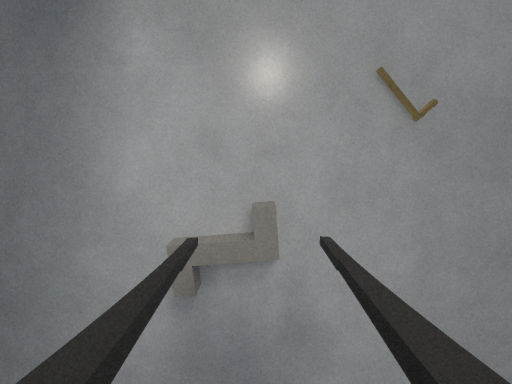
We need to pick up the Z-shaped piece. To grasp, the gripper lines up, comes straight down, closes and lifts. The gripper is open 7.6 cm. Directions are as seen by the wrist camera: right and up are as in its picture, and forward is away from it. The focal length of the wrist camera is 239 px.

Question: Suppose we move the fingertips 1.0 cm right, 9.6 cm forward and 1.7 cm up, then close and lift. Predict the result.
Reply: It's held firmly, and lifts cleanly.

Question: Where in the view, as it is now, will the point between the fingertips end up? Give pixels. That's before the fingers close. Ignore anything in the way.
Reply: (266, 205)

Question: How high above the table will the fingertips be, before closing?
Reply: 1.2 cm

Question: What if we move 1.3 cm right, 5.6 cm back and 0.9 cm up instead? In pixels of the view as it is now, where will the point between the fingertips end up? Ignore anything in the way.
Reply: (292, 247)

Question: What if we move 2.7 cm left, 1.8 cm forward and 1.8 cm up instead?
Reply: (220, 210)
